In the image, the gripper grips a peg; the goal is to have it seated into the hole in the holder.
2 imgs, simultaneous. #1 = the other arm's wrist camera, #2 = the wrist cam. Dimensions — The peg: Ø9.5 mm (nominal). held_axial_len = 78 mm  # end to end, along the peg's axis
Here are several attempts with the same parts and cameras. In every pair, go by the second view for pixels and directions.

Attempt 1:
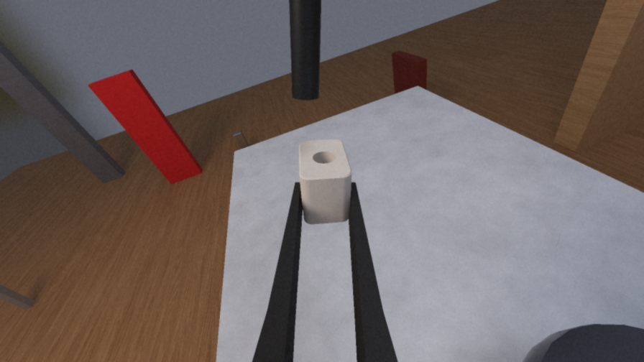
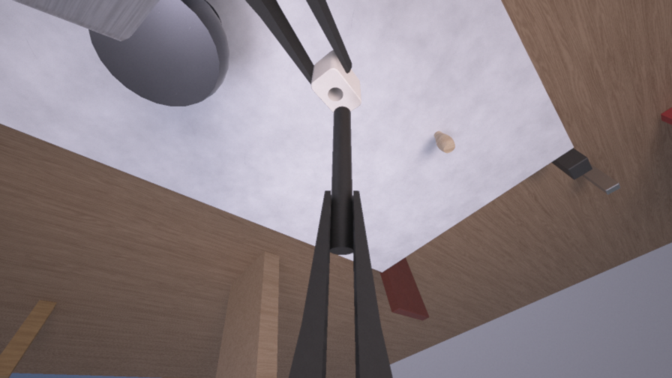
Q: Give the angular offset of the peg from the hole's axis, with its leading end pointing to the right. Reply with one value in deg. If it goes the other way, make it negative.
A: 0
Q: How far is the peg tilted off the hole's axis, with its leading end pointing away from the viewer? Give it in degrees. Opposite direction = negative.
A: -6
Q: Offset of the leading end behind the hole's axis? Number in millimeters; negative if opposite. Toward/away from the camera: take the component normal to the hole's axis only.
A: -4
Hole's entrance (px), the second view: [335, 94]
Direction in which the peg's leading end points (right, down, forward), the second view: [0.02, -0.85, 0.53]

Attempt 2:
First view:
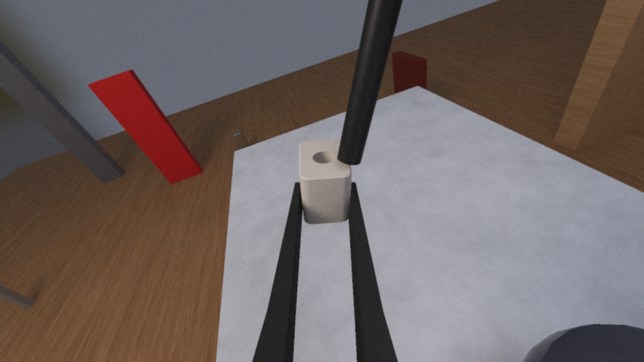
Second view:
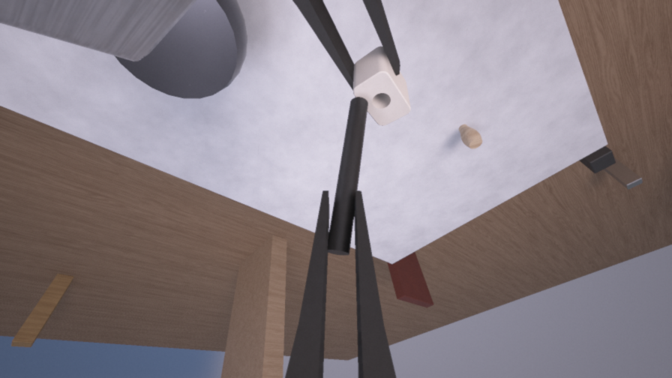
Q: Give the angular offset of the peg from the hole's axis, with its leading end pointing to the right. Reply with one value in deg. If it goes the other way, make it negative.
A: 7
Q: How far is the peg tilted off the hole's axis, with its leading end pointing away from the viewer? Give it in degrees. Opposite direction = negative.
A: -10
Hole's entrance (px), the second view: [381, 101]
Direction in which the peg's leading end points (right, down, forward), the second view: [0.15, -0.90, 0.41]

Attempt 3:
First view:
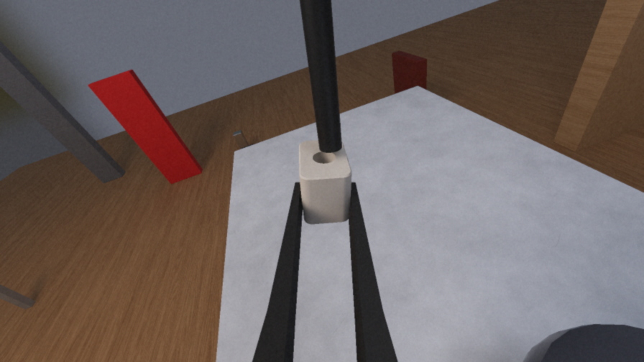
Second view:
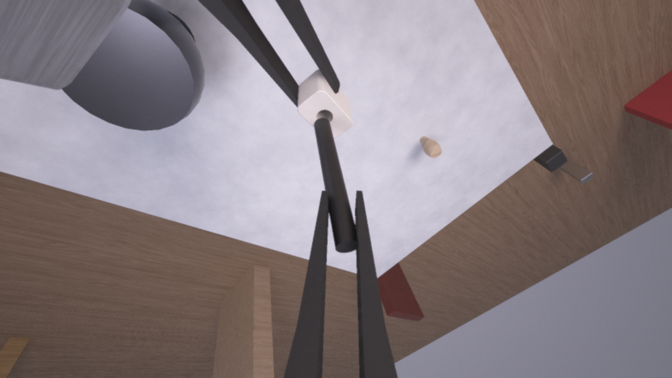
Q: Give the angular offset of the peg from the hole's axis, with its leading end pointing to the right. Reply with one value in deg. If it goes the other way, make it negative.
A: -5
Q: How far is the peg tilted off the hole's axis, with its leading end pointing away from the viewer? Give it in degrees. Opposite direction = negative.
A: 0
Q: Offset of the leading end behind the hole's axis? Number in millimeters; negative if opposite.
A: 2
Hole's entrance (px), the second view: [324, 117]
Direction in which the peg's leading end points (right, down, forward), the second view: [-0.16, -0.75, 0.64]

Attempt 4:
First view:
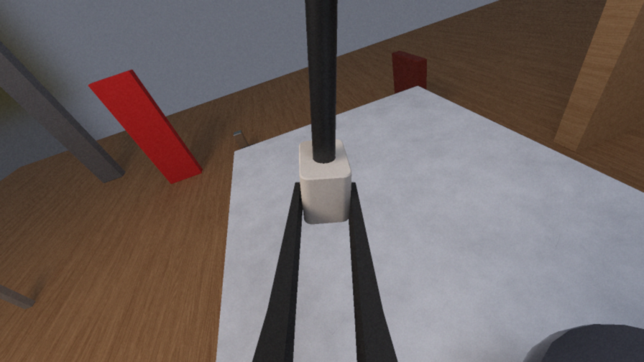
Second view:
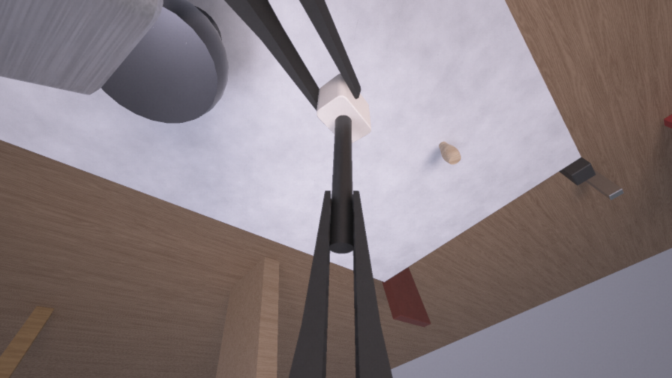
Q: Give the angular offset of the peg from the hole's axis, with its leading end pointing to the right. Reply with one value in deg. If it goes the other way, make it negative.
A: 0
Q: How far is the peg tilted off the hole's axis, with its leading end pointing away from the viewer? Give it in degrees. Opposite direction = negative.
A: 0
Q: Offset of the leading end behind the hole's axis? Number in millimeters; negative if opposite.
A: 0
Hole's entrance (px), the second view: [343, 122]
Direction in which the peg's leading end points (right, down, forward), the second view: [0.03, -0.78, 0.63]

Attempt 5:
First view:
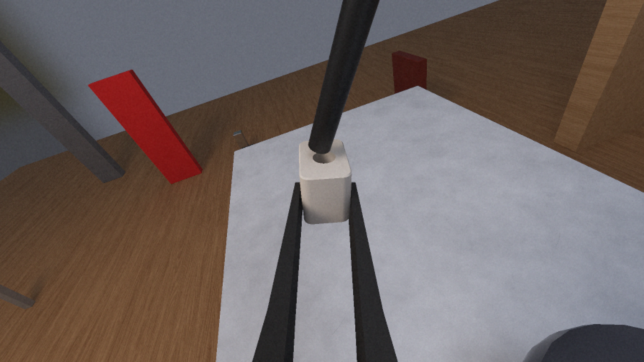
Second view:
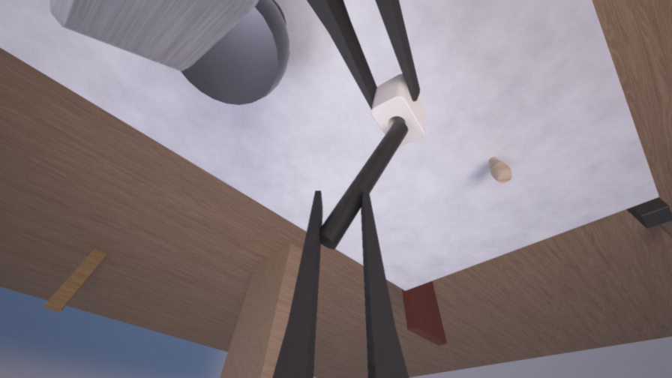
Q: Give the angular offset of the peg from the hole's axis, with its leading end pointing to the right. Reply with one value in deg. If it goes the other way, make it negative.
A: 17
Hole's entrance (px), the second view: [396, 123]
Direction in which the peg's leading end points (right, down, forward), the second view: [0.50, -0.69, 0.53]
